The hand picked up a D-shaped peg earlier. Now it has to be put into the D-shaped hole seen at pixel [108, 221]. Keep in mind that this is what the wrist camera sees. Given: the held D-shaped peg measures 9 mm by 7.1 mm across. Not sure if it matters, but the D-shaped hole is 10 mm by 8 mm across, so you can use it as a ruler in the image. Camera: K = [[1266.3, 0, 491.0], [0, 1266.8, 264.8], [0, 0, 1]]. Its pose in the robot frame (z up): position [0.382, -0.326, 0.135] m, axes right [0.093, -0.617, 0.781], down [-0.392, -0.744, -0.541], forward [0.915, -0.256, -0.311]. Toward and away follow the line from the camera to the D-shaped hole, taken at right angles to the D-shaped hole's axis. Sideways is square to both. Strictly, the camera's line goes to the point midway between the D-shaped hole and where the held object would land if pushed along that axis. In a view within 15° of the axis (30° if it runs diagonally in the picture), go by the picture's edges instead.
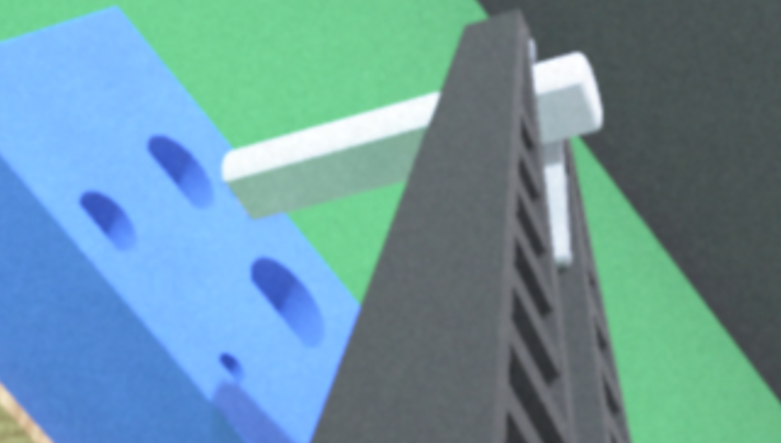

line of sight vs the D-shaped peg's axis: 66°
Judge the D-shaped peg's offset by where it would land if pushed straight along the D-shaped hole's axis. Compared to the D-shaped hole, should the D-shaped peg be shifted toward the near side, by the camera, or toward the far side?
Toward the far side, 10 mm.
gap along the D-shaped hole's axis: 23 mm
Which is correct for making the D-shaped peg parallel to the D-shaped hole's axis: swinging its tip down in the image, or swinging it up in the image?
down
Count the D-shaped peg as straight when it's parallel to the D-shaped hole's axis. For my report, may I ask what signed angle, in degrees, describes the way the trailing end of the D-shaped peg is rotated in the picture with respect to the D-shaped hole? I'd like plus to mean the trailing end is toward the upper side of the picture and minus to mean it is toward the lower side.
-20°
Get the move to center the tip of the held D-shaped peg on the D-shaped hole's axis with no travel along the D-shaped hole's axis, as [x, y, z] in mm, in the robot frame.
[10.4, 6.3, 0.0]
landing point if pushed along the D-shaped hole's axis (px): x=112, y=286
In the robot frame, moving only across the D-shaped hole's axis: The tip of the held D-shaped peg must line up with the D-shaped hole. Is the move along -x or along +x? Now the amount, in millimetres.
10 mm +x
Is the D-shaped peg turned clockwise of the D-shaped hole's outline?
No.
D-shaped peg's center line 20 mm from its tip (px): x=387, y=147
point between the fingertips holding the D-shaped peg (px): x=519, y=81
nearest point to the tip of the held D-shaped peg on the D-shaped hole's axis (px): x=228, y=124
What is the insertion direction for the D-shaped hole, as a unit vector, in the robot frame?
[0.00, 0.00, -1.00]
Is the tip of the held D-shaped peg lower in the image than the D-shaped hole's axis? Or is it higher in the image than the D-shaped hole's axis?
lower
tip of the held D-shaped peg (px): x=238, y=188
